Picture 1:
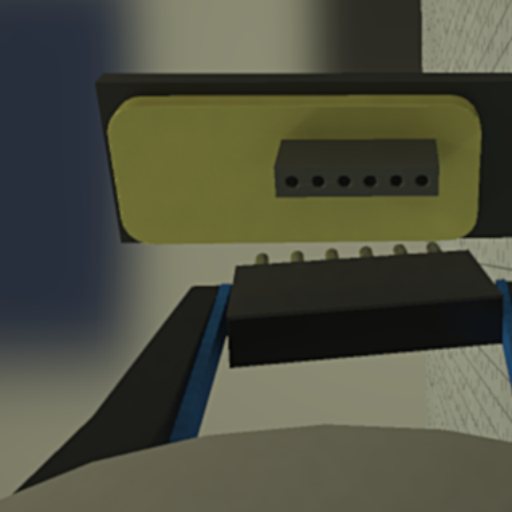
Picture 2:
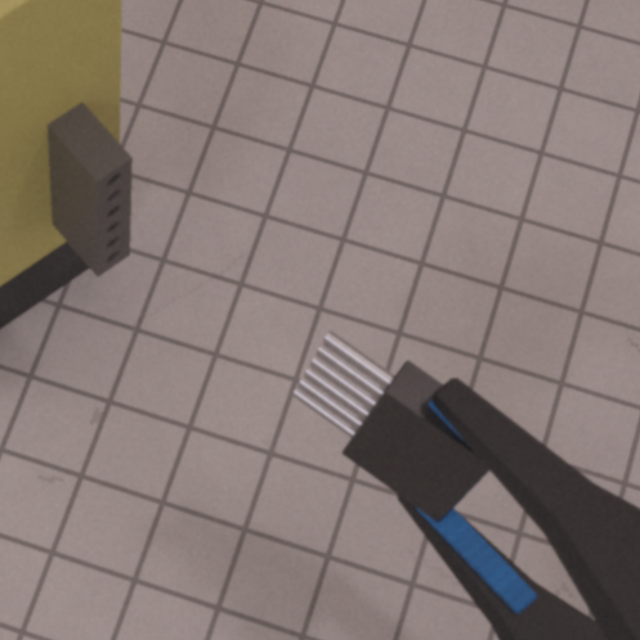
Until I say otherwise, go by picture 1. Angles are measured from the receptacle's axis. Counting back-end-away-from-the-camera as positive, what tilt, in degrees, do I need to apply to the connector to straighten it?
17 degrees
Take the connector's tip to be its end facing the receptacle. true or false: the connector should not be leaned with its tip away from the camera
true
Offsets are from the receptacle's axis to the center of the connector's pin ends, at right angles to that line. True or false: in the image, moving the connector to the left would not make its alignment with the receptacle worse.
False
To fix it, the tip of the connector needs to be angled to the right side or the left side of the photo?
It needs to be angled to the right side.
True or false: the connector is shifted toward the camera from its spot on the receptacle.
True
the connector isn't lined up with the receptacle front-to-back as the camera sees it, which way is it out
forward, toward the camera
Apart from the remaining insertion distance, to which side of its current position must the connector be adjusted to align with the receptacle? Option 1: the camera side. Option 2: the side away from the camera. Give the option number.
2
